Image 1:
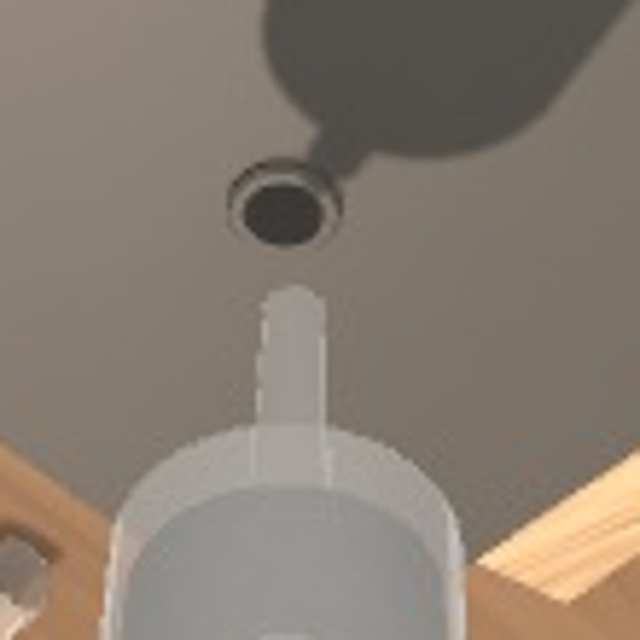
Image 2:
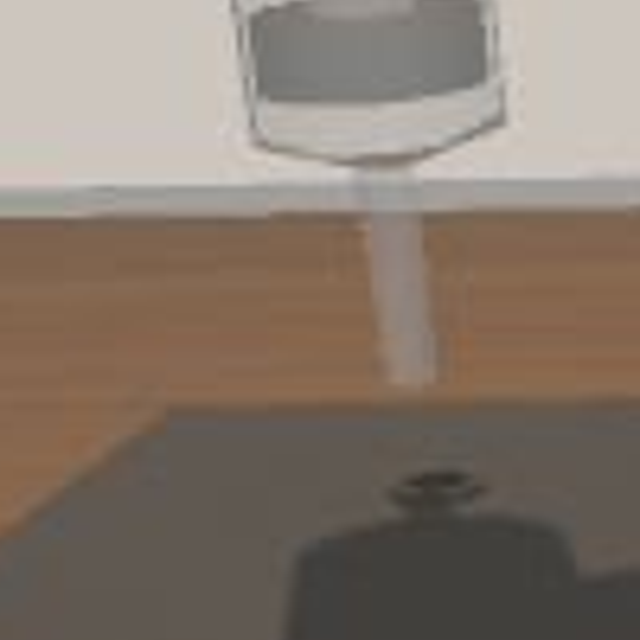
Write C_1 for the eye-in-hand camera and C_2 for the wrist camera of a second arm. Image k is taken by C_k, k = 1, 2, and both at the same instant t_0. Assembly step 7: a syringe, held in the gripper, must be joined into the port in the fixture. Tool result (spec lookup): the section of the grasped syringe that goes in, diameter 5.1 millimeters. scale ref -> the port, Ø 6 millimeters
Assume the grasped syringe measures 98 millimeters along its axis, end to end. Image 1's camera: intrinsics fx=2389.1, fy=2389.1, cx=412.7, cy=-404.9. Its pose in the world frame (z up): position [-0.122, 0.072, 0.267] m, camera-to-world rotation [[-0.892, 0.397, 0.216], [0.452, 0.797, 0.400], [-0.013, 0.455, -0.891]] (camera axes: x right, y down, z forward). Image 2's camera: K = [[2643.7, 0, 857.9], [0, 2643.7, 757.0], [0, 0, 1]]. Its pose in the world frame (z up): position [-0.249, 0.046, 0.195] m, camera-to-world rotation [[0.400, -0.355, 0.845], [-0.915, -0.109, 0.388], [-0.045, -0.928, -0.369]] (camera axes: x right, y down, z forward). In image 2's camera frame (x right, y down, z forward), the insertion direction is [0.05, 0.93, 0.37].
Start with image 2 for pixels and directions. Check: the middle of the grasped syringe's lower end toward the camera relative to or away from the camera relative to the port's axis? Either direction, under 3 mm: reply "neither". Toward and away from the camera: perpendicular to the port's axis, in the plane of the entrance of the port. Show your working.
Image 2: tip at (411, 381), port at (436, 480)
Image 1: tip at (294, 309), port at (283, 215)
Let g be the gap along the axis, d the offset away from image 2's camera, and s the offset to the right in image 2
s ≈ -1.2 mm
In image 2 it looks 8.8 mm out along the axis: 0.97 g + 0.26 d = 8.8
In image 1 it looks 6.2 mm out along the axis: 0.67 g + 0.68 d - 0.3 s = 6.2
Solving: g = 9.2 mm, d = -0.5 mm
Answer: neither
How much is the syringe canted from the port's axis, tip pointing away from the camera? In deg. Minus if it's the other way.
+3
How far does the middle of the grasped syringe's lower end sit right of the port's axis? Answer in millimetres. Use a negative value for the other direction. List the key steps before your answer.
Tip at (411, 381), port at (436, 480)
Gap along the axis ≈ 9.2 mm
Pushed straight in, it lands at (422, 483)
Its miss has a component of 14.0 px left
Scale that way ≈ 11.45 px/mm
Offset = 14.0 / 11.45 = 1.2 mm
Answer: -1.2
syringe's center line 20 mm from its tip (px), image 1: (287, 533)
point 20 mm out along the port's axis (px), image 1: (264, 425)
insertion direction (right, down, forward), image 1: [0.01, -0.45, 0.89]
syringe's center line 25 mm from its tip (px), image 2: (374, 89)
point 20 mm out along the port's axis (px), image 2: (412, 255)
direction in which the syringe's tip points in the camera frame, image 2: [0.05, 0.91, 0.42]
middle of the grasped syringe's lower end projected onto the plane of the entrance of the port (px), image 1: (301, 217)
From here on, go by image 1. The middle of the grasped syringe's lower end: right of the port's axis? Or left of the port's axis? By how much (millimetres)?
right, 1.3 mm
